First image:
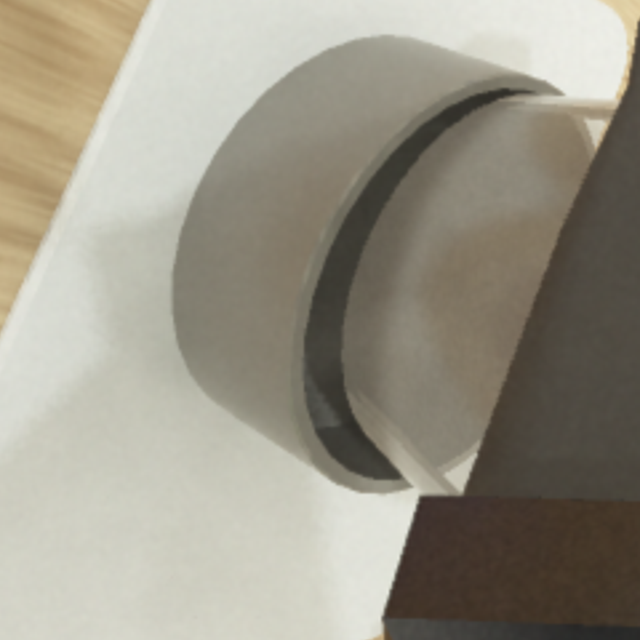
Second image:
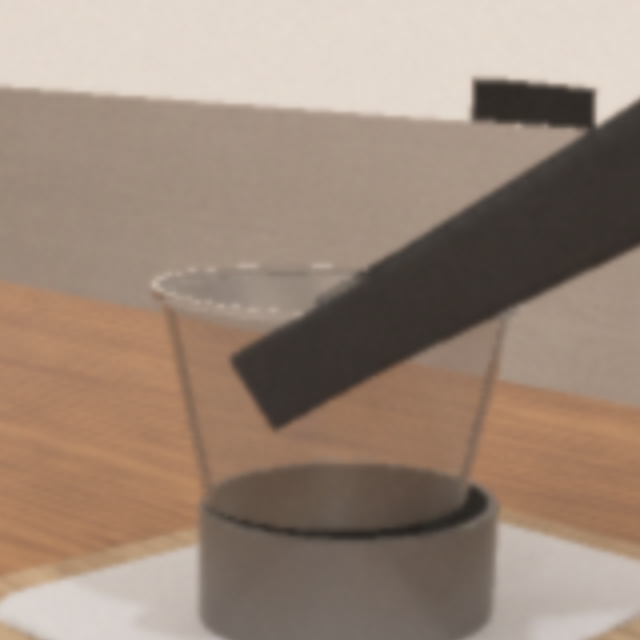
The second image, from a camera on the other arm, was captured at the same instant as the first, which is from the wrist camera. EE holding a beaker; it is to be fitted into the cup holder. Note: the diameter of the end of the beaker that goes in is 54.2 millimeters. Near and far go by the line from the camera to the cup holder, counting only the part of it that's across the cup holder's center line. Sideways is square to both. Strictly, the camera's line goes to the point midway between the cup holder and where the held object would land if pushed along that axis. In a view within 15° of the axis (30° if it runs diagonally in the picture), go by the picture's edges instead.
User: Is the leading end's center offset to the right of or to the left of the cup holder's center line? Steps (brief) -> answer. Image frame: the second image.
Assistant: Leading end at (336, 492), cup holder at (352, 497)
Gap along the axis ≈ 1.0 mm
Pushed straight in, it lands at (336, 496)
Its miss has a component of 16.0 px to the left
Scale that way ≈ 4.84 px/mm
Offset = 16.0 / 4.84 = 3.3 mm
Answer: left
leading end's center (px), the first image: (491, 274)
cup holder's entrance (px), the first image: (470, 283)
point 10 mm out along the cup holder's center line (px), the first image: (523, 308)
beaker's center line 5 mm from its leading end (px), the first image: (517, 286)
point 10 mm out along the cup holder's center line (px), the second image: (354, 451)
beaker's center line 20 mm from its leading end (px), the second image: (339, 399)
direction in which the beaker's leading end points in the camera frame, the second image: [-0.07, 0.98, 0.17]
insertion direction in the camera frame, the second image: [-0.07, 0.98, 0.17]
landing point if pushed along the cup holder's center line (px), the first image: (486, 272)
